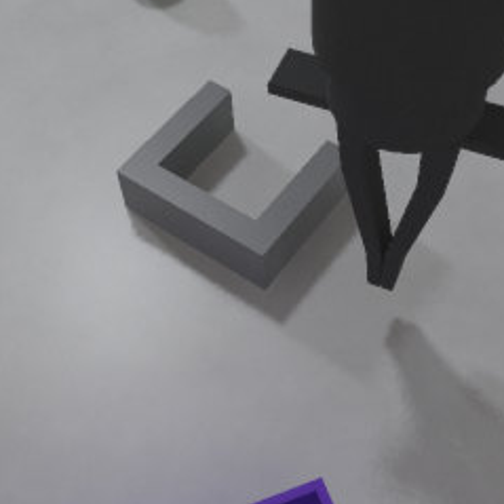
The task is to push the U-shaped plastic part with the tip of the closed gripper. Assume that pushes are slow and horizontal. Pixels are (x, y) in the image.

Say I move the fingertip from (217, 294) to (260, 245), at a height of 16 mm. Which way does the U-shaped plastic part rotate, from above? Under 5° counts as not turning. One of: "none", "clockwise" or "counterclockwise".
counterclockwise
